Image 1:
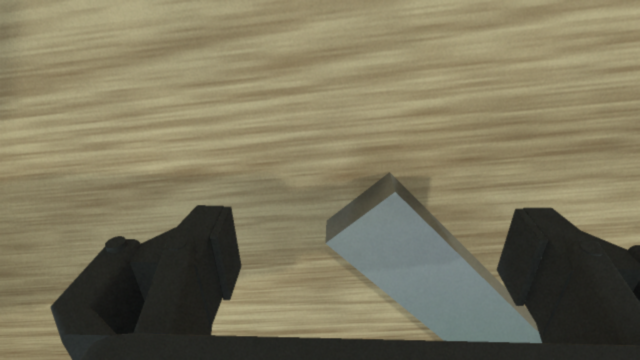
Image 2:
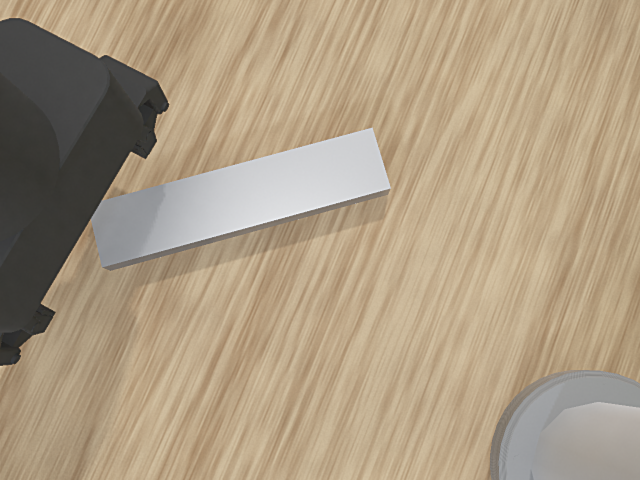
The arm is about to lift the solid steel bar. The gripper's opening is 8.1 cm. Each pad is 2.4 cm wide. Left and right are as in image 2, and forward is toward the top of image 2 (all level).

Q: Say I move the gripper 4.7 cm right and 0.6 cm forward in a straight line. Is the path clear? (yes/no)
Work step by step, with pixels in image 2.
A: Path of the gripper's tip: [80, 222] to [180, 210]
Height above the table: 2.9 cm to 2.9 cm
Nothing is in the way.
Answer: yes
